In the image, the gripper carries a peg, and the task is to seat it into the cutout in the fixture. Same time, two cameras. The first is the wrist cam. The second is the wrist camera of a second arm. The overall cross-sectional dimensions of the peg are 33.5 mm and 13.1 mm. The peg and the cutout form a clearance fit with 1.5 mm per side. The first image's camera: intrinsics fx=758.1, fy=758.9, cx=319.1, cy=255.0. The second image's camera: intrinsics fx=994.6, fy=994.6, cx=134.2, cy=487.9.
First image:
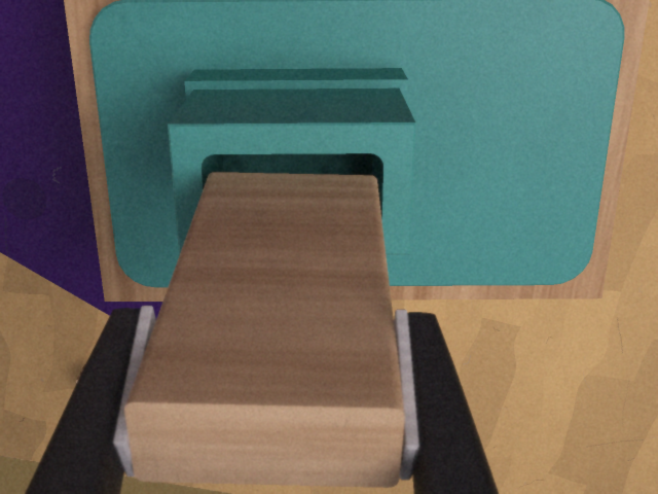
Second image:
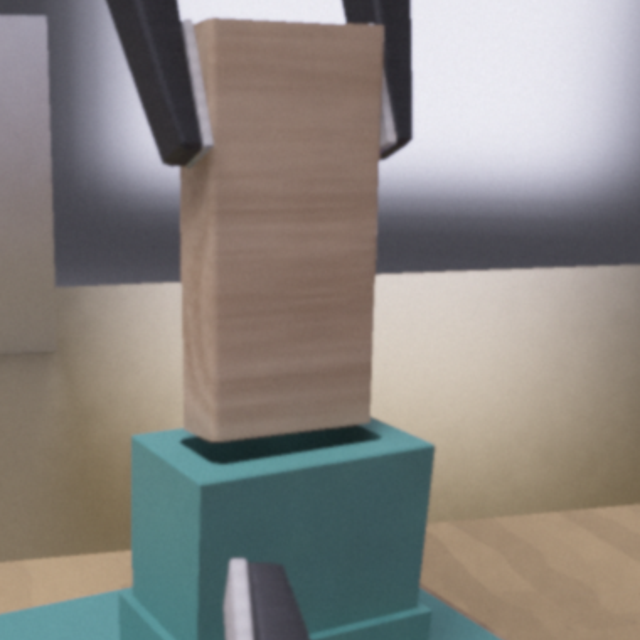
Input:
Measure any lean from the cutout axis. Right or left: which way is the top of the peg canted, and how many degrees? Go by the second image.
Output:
Left, 2.4 degrees

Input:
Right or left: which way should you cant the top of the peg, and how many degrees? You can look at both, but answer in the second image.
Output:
Right, 2.4 degrees

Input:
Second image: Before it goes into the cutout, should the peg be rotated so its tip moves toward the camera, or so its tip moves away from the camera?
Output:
It should be rotated so its tip moves away from the camera.

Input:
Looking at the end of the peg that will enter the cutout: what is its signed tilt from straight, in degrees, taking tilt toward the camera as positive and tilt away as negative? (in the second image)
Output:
5.6°

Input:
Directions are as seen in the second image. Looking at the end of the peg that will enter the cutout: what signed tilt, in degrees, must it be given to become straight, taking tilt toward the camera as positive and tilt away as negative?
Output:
-5.6°

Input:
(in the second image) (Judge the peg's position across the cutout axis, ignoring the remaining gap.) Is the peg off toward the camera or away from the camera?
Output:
away from the camera

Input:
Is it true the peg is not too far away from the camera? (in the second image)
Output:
No

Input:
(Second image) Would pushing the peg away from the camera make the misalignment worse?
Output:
Yes

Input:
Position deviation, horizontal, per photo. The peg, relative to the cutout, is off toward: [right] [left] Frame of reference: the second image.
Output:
Left

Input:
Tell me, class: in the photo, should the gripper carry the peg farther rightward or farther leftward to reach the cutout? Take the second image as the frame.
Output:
It should carry it farther rightward.

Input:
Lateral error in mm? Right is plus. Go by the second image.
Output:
-0.9 mm
